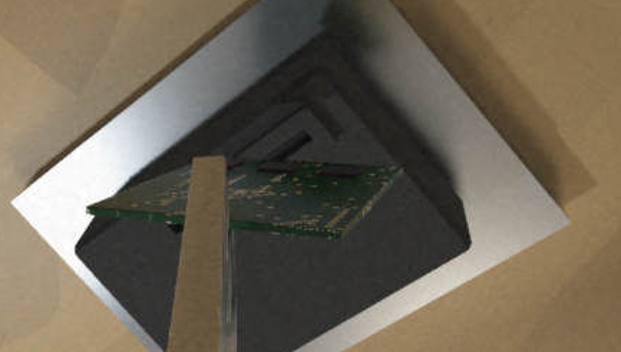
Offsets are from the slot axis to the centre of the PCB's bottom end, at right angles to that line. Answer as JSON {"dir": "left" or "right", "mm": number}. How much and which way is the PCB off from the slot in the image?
{"dir": "right", "mm": 14.6}
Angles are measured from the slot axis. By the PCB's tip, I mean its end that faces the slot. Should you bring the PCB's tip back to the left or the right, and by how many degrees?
The left, 14°
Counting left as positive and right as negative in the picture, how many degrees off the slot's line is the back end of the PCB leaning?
14°
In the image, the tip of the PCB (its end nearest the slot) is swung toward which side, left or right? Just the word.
right
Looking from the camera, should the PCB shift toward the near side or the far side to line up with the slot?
Far side
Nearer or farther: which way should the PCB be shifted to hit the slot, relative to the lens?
Farther
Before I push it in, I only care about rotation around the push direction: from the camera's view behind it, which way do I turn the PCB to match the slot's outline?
Counterclockwise
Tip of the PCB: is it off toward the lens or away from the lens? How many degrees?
Away from the lens, 12°
